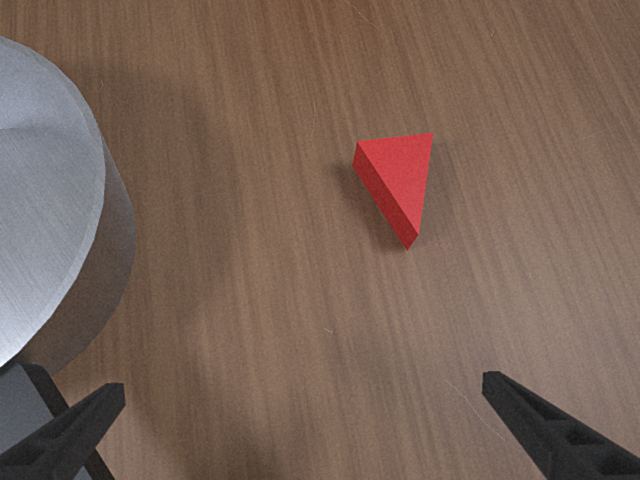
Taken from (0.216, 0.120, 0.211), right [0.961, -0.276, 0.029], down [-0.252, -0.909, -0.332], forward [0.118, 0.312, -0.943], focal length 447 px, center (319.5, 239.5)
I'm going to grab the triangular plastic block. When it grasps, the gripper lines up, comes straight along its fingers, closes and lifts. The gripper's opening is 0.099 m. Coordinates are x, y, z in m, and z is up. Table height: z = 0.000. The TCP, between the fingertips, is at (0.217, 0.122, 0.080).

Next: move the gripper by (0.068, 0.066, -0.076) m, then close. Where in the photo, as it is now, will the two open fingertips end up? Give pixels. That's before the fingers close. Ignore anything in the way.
(302, 220) and (498, 217)

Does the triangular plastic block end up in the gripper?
Yes.

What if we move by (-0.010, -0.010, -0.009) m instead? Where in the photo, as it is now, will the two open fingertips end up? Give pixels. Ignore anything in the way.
(105, 441) and (452, 429)
